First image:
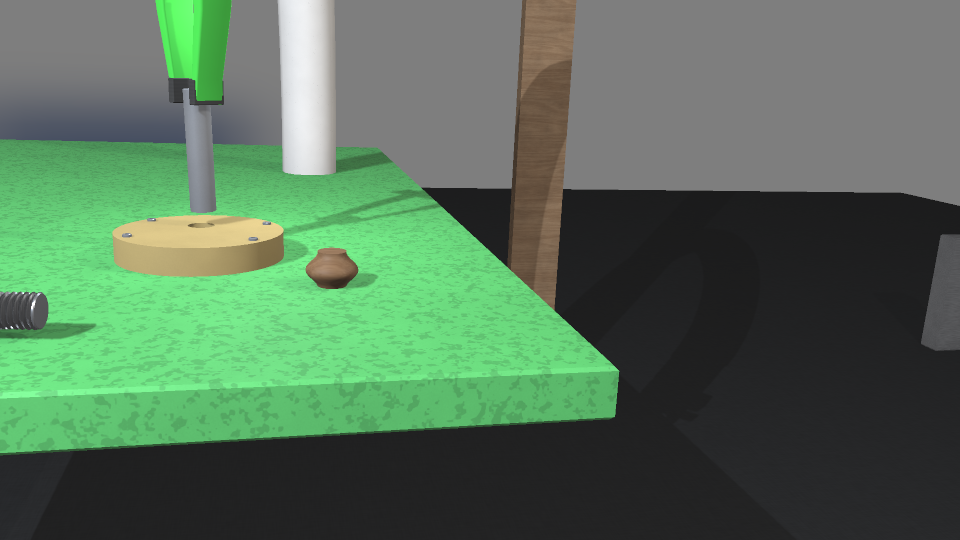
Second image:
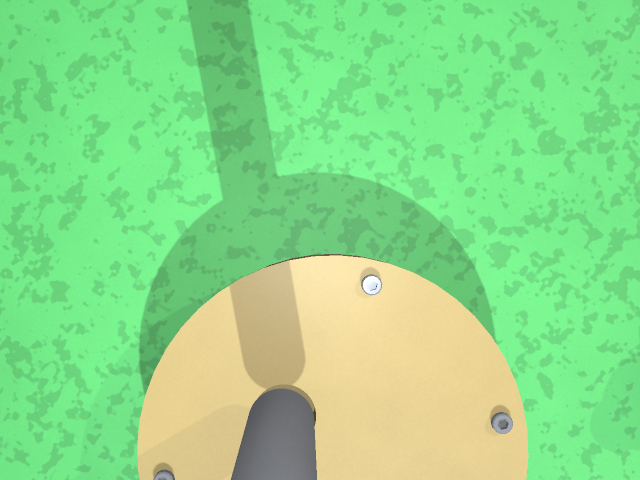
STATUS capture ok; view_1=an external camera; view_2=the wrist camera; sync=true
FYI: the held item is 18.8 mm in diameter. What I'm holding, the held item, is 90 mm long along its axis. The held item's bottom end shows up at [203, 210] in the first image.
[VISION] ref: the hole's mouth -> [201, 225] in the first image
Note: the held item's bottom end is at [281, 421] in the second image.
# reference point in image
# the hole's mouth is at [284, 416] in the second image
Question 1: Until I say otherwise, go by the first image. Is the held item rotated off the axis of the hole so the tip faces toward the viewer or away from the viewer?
away
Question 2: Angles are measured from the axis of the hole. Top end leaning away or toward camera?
toward
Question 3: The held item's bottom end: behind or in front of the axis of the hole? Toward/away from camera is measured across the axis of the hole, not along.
behind
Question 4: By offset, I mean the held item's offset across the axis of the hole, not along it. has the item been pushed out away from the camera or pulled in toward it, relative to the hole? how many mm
pushed out away from the camera, 1.4 mm
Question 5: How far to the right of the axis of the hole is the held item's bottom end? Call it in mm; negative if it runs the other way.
1.9
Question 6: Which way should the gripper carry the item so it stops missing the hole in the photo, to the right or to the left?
It should carry it to the left.
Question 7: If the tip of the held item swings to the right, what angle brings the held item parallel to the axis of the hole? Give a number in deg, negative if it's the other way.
-1
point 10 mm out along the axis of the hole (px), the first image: [200, 212]
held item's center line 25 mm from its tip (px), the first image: [201, 177]
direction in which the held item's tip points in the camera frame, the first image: [-0.04, 0.96, 0.29]
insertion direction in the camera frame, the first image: [-0.05, 0.97, 0.24]
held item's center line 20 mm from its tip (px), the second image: [277, 451]
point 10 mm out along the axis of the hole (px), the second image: [281, 427]
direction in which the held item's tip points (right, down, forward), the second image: [-0.03, -0.05, 1.00]
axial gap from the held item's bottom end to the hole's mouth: 11.4 mm
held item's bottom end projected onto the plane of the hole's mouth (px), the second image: [283, 408]
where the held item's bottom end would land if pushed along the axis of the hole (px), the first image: [203, 224]
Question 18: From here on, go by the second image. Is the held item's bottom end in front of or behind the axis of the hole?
in front
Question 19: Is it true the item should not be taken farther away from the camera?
No
